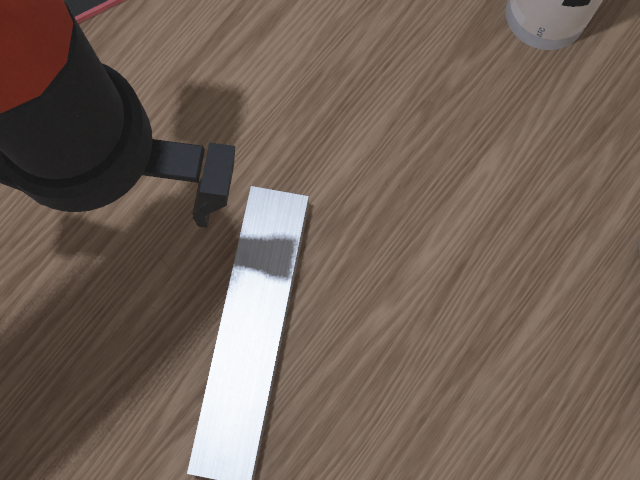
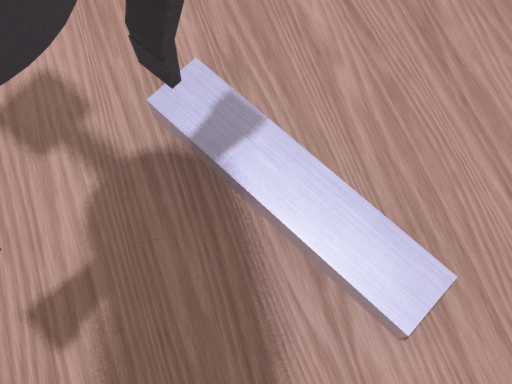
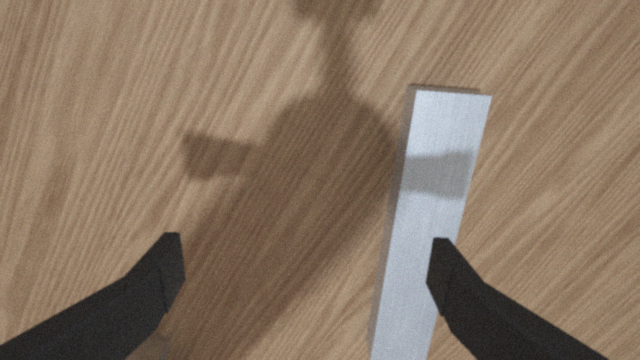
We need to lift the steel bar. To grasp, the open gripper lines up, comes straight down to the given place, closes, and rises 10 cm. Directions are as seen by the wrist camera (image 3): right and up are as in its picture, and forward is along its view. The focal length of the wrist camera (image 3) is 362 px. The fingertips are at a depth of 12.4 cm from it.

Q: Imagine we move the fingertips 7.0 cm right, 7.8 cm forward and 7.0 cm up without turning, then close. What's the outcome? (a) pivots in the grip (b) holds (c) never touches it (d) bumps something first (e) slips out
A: a

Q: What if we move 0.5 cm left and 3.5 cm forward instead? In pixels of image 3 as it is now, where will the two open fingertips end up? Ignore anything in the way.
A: [201, 239] and [393, 242]

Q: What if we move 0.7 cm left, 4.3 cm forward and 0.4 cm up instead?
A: [203, 227] and [386, 230]

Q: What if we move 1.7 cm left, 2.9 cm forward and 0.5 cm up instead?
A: [168, 228] and [367, 232]

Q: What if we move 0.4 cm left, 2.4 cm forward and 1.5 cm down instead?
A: [194, 282] and [400, 285]

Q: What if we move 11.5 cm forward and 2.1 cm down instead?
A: [249, 251] and [376, 253]

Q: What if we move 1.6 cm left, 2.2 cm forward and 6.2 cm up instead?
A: [163, 88] and [372, 94]

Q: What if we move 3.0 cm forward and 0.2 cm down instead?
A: [209, 245] and [408, 249]

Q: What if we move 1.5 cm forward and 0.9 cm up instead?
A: [198, 223] and [417, 227]
